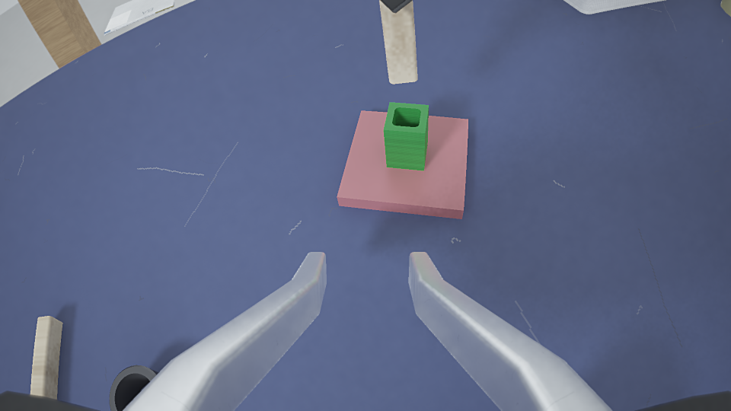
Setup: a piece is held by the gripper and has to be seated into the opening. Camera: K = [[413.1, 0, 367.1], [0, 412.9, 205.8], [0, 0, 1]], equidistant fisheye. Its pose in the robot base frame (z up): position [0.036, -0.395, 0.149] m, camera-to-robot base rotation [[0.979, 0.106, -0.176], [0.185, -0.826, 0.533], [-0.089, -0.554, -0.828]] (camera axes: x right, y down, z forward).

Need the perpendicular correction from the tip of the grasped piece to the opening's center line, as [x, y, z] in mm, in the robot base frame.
[1.2, -0.5, 0.0]

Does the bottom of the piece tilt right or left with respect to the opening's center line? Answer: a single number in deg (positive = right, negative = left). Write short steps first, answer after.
Bottom at x=402, y=74
20 mm back along its center line: x=398, y=29
If it were straight, that would be at x=400, y=29
The difference has a component of 2.2 px left
At about 2.94 px/mm, that's 2.2 / 2.94 = 0.7 mm
Its upper end leans asin(0.7 / 20) = 2° that way, so its bottom points right
Answer: 2

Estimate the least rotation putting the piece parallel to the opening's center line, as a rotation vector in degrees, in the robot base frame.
[0, 2, 0]

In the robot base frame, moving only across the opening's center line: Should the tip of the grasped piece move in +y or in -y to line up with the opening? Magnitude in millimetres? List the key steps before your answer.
Move right ≈ 1.1 mm, along [0.99, 0.15, 0.00]
Move away from the camera ≈ -0.6 mm, along [-0.15, 0.99, 0.00]
y: 1.1 × 0.15 + -0.6 × 0.99 = -0.4 mm
Answer: -y, 0.4 mm

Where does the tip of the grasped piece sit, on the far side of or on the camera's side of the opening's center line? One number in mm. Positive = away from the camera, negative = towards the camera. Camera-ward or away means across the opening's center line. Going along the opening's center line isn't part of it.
0.6

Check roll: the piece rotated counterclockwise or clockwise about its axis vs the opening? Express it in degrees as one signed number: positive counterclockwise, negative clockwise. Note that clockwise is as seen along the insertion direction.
14

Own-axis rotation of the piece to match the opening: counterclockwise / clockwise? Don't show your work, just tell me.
Clockwise
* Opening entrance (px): x=406, y=117
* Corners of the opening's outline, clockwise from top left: x=395, y=107, x=421, y=109, x=418, y=127, x=391, y=125
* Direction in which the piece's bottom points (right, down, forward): [0.13, 0.56, 0.82]
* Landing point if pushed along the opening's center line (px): x=404, y=116
